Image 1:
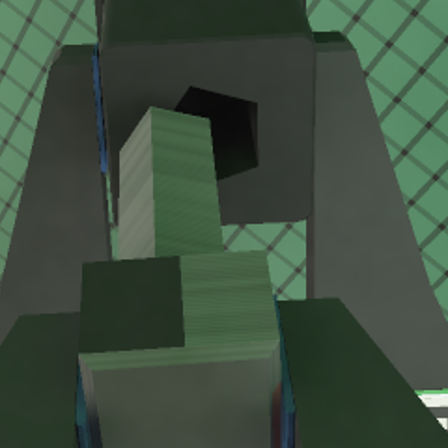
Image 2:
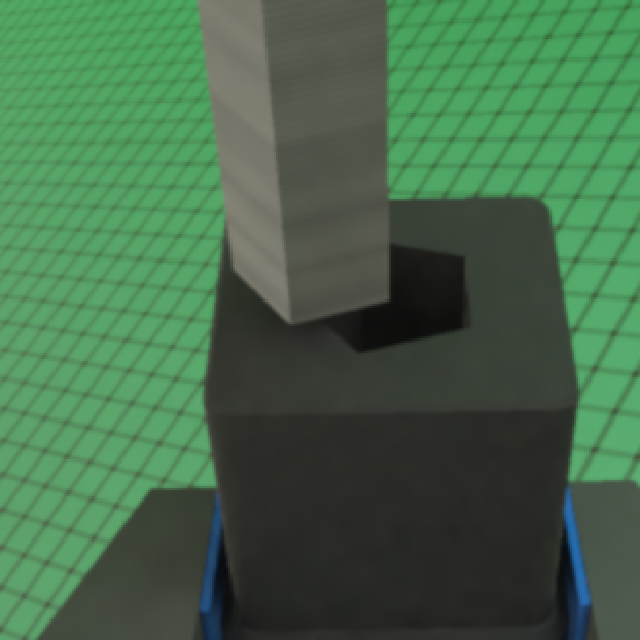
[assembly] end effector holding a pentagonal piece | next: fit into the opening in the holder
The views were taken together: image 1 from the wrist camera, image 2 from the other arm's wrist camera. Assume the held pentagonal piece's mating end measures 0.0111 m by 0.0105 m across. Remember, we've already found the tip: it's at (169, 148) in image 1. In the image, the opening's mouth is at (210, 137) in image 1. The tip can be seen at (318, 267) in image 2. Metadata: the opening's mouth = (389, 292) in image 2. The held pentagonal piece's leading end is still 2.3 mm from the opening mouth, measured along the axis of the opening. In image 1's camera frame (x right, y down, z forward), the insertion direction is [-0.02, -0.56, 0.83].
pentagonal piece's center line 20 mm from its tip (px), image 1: (175, 248)
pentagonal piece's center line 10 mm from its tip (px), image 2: (310, 144)
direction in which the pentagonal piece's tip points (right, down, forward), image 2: [0.00, 0.59, 0.81]
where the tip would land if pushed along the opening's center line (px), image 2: (320, 294)
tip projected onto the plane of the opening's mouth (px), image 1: (169, 140)

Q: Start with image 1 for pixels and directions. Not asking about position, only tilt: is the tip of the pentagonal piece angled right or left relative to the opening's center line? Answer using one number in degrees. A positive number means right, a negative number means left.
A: 0

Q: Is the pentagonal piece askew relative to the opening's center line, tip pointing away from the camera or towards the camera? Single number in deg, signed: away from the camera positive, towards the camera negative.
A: -5

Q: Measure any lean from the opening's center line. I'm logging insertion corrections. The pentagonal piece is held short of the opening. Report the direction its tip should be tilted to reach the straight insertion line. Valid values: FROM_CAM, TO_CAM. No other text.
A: FROM_CAM

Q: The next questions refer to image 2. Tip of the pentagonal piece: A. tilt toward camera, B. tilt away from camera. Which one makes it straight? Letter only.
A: A

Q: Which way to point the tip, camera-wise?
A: Toward the camera.
